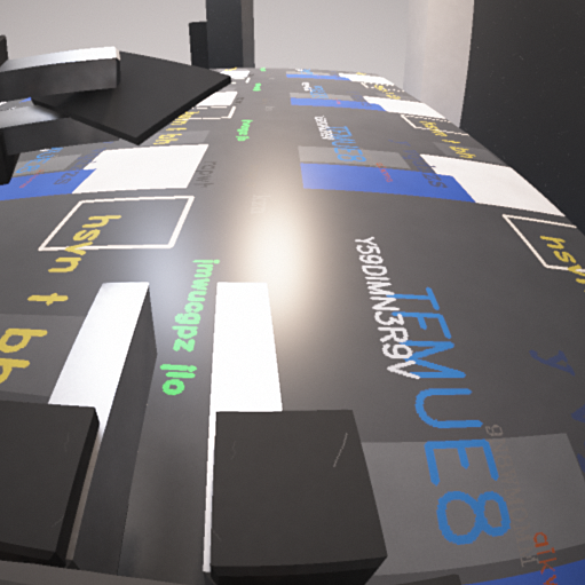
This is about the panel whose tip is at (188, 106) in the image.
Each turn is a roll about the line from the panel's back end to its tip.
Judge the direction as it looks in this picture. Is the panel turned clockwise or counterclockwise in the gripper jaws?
counterclockwise

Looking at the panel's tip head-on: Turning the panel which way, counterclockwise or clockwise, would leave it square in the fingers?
clockwise

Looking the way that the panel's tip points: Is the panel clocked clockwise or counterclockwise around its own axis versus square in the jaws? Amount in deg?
clockwise, 17.7°

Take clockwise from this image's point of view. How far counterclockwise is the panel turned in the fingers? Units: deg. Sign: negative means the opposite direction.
+17.7
